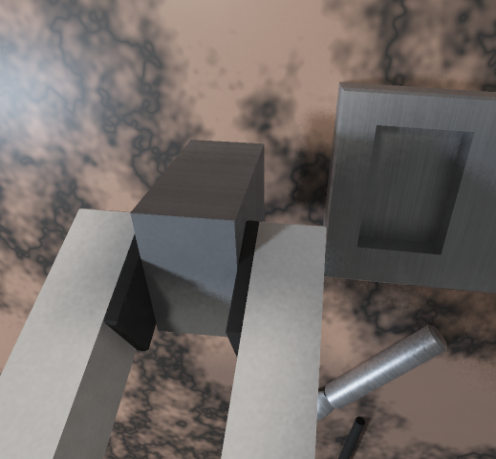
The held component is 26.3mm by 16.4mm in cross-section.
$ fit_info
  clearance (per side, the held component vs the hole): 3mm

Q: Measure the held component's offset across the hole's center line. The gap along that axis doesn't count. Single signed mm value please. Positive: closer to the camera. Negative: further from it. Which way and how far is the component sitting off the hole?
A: 2.9
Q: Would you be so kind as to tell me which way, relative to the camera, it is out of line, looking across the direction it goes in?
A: Toward the camera
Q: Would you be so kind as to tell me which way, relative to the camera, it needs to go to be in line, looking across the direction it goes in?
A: Away from the camera
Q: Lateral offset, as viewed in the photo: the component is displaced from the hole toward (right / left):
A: Left
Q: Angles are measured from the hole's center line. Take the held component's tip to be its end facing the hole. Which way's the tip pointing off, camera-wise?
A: Toward the camera.
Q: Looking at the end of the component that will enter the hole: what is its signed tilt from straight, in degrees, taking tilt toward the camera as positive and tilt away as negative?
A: 8°
